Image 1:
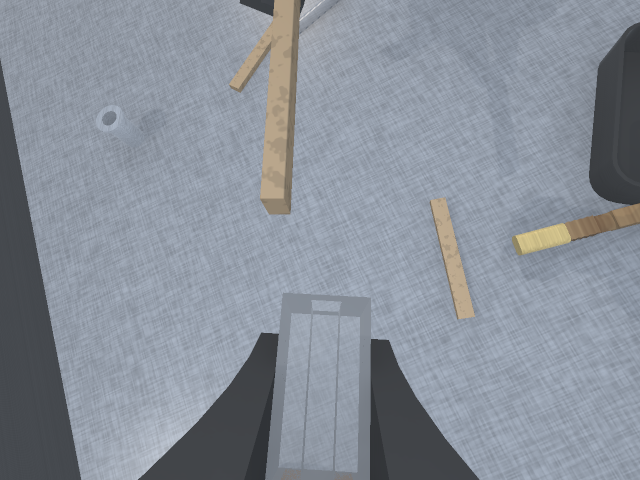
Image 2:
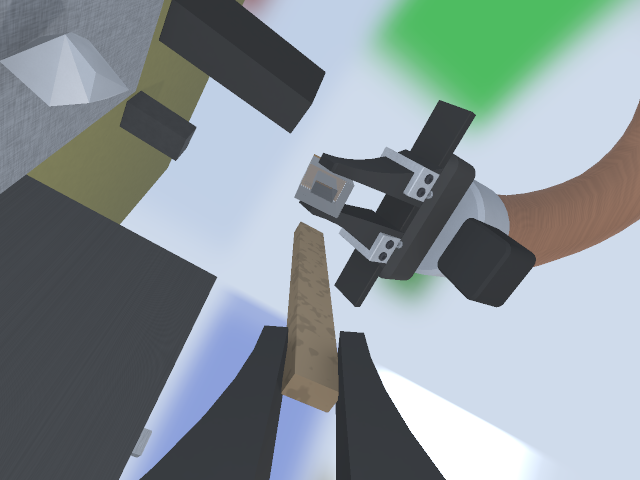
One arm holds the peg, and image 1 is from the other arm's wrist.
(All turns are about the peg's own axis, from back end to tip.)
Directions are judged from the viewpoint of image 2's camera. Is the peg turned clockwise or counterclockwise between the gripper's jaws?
Clockwise
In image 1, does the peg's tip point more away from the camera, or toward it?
Toward
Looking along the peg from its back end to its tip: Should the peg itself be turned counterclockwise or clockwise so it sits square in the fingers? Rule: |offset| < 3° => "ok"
Counterclockwise
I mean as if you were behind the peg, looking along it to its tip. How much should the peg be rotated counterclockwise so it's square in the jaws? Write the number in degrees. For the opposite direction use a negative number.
26
